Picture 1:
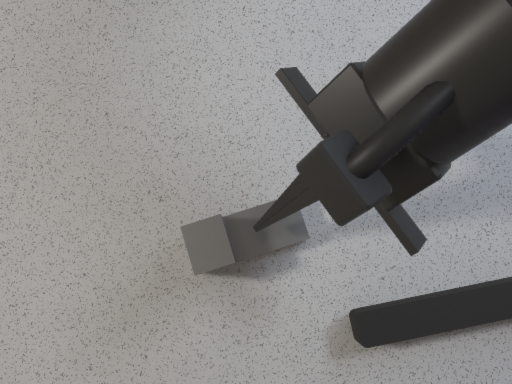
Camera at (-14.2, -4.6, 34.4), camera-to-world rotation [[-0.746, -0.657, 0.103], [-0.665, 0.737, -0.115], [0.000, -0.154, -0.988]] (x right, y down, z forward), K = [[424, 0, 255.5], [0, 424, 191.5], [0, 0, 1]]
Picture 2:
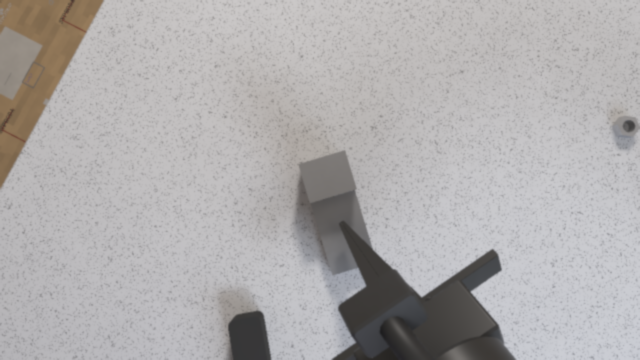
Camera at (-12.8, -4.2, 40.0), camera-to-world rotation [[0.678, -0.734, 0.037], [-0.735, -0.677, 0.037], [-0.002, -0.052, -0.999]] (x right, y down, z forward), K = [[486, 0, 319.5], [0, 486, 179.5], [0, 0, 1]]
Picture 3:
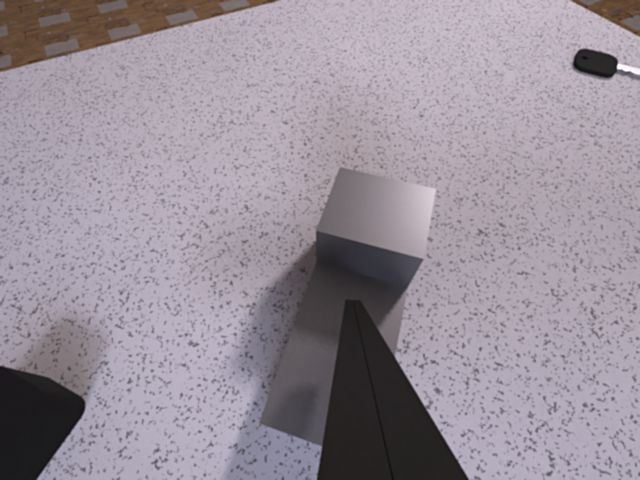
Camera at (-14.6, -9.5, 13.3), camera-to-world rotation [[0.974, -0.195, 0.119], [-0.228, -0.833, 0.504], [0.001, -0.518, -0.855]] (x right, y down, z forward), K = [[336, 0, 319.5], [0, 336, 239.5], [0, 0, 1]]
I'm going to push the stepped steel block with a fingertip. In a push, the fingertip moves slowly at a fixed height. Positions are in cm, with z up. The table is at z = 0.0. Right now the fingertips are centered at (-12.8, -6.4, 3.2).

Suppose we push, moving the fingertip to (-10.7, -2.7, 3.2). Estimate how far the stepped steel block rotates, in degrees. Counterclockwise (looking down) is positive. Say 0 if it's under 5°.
0
